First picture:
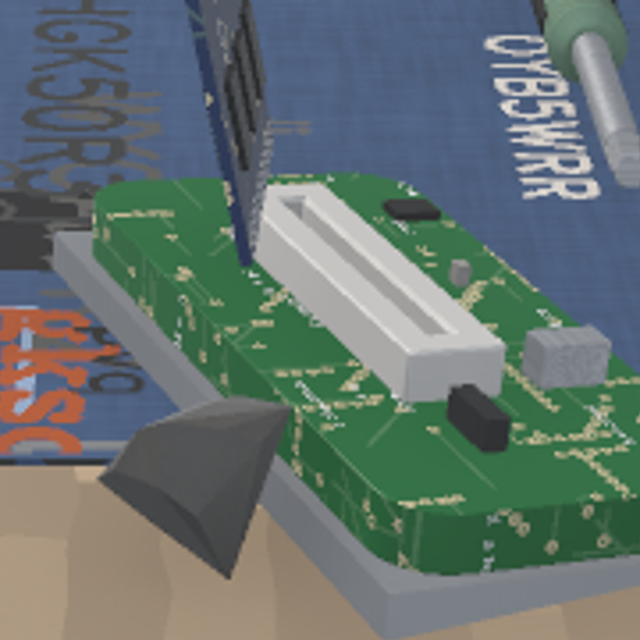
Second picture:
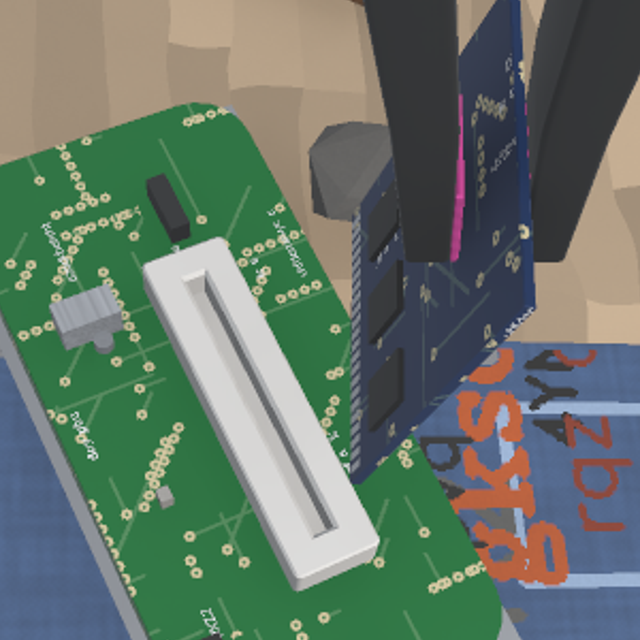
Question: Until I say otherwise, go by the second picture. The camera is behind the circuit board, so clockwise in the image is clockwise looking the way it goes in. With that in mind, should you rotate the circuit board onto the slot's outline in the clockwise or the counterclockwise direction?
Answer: Rotate it in the counterclockwise direction.

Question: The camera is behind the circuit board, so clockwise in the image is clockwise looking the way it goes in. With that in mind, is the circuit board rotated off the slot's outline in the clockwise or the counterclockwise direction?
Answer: It's rotated off in the clockwise direction.

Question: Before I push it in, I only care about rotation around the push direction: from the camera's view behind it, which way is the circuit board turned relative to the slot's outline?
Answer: Clockwise

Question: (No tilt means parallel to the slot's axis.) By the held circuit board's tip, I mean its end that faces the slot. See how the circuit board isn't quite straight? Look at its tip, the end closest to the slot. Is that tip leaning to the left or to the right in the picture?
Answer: Left

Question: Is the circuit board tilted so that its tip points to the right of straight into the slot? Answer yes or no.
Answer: no

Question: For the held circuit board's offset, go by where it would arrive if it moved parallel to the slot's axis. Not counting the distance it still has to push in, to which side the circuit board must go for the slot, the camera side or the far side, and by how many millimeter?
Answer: To the camera side, 7 mm.

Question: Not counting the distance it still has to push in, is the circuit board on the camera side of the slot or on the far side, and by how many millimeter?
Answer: On the far side, 7 mm.

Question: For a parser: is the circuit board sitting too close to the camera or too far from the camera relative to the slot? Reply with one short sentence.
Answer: It is too far from the camera.

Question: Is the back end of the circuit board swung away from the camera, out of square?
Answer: Yes

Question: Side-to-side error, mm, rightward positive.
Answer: 14 mm

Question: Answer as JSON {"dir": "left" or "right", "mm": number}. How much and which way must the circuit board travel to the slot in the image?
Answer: {"dir": "left", "mm": 14}
